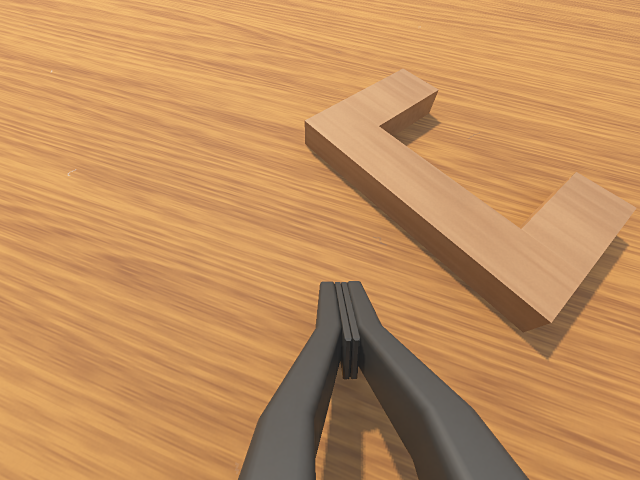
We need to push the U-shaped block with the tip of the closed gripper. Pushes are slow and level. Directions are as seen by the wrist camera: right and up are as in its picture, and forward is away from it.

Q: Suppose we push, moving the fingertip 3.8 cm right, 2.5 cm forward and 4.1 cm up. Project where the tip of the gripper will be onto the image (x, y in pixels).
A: [427, 187]

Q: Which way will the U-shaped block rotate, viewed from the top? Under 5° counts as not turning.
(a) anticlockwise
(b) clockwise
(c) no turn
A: c

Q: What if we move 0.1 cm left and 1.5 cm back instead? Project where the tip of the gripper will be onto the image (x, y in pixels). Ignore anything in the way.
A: [341, 309]

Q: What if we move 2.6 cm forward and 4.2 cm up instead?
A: [335, 185]

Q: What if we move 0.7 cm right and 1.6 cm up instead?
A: [360, 249]

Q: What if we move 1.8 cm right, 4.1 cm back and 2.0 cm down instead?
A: [451, 449]

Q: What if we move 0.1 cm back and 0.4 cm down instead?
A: [340, 312]
